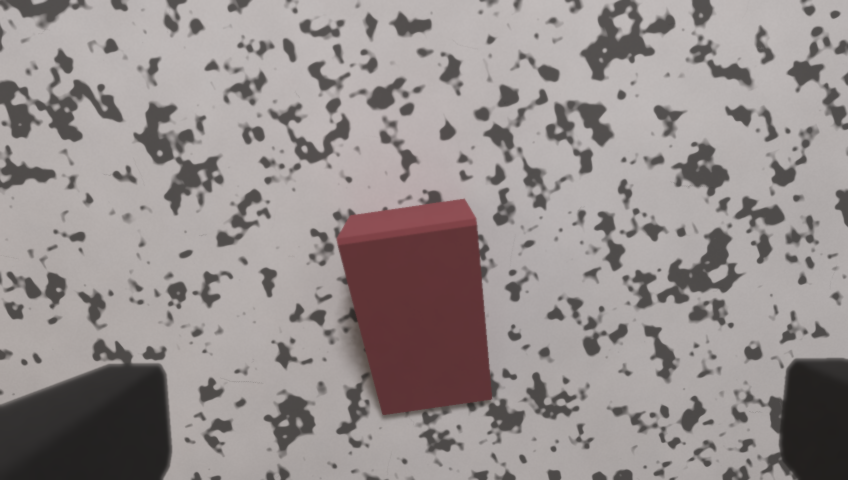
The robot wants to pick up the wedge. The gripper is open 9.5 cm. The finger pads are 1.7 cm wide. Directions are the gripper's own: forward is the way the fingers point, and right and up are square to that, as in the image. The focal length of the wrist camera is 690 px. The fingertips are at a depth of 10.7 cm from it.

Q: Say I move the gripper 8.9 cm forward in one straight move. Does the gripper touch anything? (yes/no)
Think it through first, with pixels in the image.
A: Path of the gripper's tip: [478, 410] to [448, 274]
Height above the table: 14.4 cm to 5.4 cm
Nothing is in the way.
Answer: no

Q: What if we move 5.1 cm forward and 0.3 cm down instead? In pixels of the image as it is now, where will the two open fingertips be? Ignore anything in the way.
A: [247, 326] and [664, 323]

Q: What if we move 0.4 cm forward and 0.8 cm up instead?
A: [175, 354] and [773, 350]

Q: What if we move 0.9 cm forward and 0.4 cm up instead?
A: [186, 367] and [757, 362]

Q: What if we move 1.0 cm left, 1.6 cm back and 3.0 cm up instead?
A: [25, 240] and [798, 237]

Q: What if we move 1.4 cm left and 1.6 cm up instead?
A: [70, 315] and [703, 311]
